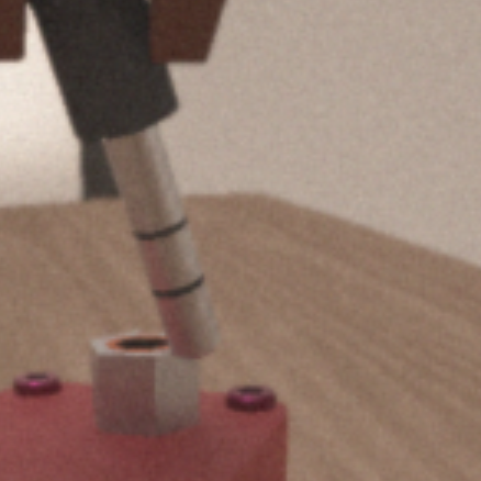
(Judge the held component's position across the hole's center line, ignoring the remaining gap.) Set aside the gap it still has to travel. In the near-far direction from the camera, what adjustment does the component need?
Move it farther from the camera.

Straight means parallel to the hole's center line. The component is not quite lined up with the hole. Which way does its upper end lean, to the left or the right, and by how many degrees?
To the left, 14°

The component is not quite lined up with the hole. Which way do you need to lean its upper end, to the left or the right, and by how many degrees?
To the right, 14°

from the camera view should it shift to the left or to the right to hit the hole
to the left

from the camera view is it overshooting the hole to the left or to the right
to the right

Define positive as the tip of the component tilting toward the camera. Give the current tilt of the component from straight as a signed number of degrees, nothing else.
-14
